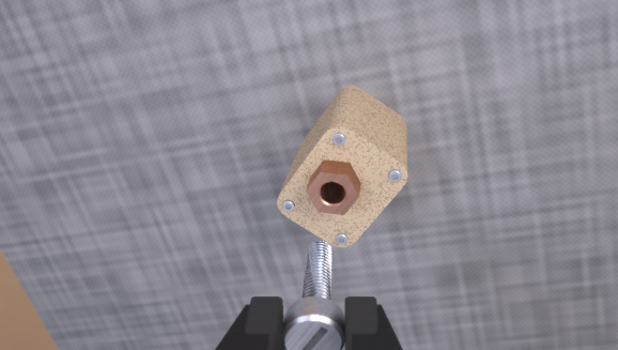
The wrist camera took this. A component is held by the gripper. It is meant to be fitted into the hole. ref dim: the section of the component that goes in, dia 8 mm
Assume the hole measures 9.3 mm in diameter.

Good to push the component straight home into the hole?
Not yet. Tilt the component's rear end 6° left and 3° to the far side, pivoting on its tip. Then slide it straight in.
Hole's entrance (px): (332, 194)
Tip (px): (320, 250)
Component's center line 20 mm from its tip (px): (316, 297)
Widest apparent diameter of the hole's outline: 26 px
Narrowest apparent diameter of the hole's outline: 22 px
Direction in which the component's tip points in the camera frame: [0.00, -0.35, 0.93]
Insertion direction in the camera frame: [0.11, -0.37, 0.92]
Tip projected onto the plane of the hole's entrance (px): (333, 194)
